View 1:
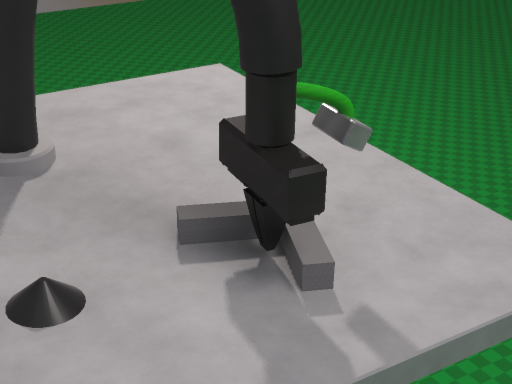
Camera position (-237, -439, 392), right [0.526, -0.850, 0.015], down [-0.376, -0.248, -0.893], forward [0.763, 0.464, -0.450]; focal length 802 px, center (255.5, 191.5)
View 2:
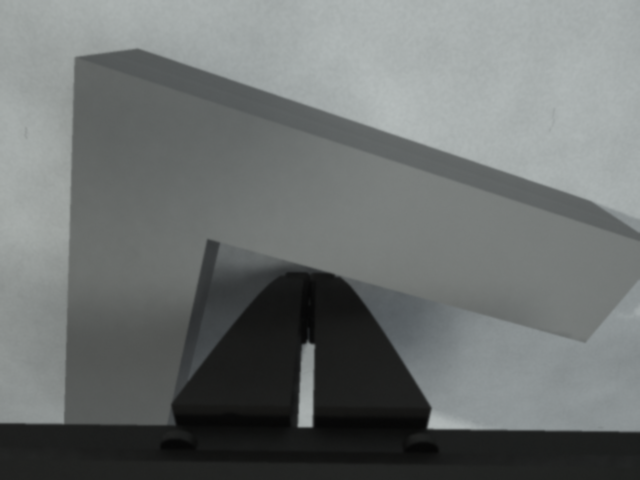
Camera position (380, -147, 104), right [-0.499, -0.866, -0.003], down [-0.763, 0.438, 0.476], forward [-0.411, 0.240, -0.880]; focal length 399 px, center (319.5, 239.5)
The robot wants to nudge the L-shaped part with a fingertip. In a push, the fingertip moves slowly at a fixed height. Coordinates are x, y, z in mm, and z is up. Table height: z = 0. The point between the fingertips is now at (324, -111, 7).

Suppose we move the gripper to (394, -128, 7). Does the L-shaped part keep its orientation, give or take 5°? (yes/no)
no
